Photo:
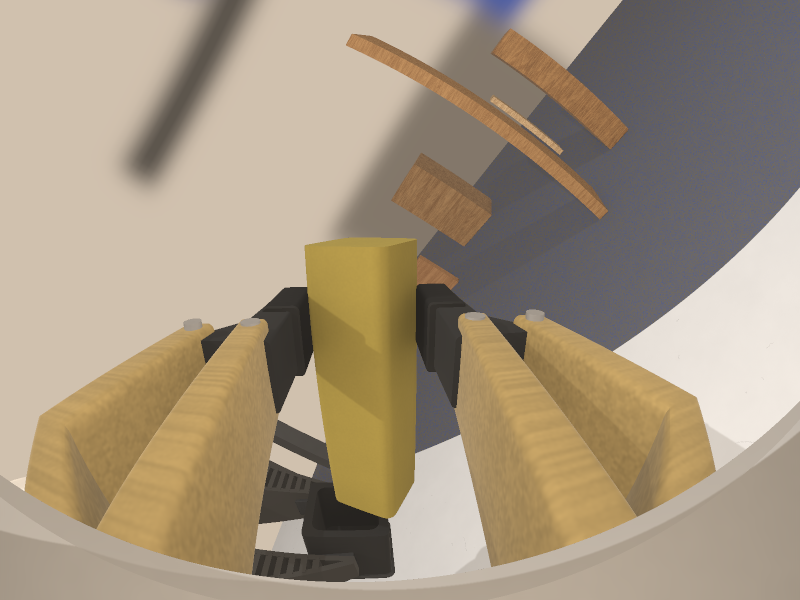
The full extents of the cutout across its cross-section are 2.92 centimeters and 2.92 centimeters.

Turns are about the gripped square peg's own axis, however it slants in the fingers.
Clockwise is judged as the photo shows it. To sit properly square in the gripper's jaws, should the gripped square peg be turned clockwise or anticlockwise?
Anticlockwise
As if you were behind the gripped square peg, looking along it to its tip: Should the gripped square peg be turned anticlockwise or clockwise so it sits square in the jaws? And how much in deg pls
Anticlockwise, 28.2°
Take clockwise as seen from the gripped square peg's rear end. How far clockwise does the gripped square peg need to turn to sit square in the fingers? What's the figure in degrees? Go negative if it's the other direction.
-28.2
